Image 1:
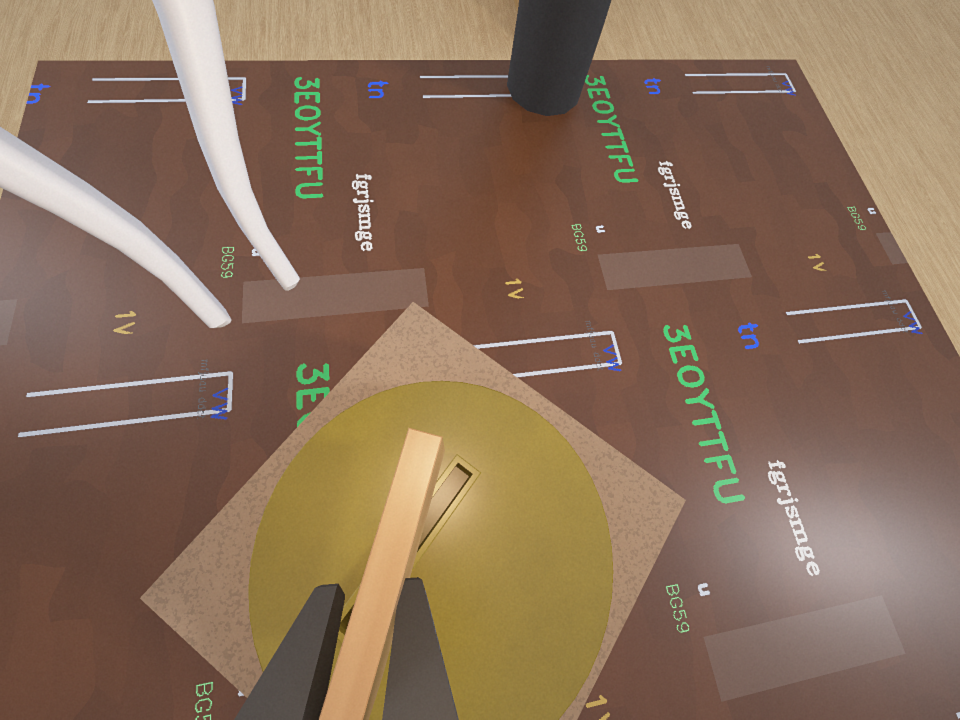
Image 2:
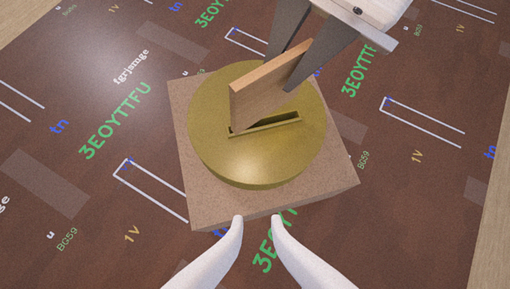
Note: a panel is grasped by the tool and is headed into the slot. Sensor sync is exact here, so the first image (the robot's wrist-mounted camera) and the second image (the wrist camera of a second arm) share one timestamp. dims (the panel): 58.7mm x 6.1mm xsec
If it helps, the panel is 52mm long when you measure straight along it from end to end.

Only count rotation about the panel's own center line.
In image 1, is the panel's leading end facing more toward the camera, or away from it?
Away
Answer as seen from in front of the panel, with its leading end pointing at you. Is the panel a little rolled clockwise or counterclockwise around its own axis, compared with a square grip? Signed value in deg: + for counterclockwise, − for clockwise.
19
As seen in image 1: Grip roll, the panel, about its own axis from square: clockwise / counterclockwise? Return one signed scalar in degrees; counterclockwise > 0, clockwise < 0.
-19
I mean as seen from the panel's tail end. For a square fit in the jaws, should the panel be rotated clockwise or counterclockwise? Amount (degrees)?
Counterclockwise, 19°
